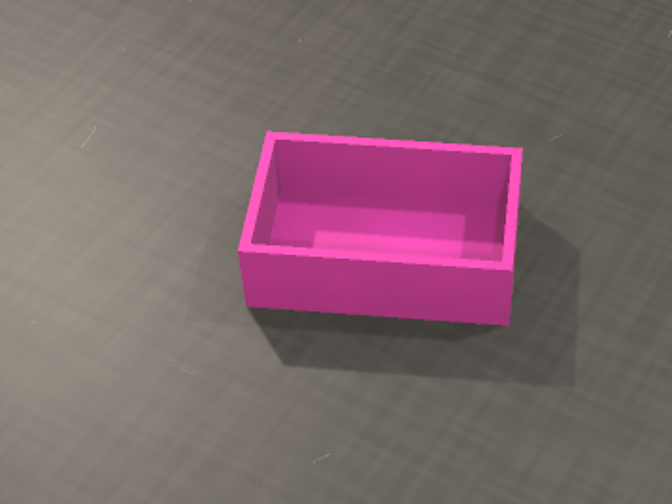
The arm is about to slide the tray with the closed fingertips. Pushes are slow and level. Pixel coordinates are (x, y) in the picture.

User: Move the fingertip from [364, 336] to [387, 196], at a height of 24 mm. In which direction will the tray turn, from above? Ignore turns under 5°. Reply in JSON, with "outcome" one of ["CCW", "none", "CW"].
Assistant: {"outcome": "none"}
